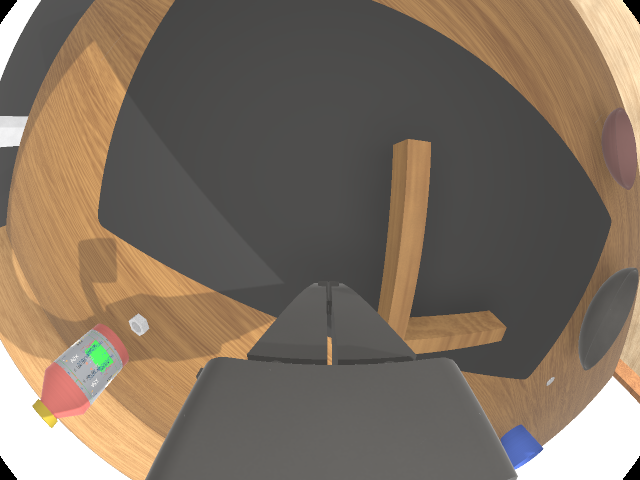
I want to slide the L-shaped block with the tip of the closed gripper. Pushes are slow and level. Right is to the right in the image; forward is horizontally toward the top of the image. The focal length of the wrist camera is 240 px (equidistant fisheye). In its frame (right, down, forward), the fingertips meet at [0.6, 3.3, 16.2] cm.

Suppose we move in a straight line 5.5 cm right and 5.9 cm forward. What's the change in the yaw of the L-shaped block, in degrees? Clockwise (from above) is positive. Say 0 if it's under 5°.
17

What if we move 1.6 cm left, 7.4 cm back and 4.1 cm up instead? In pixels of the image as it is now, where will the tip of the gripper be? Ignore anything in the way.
[304, 403]

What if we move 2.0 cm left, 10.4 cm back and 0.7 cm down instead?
[304, 381]
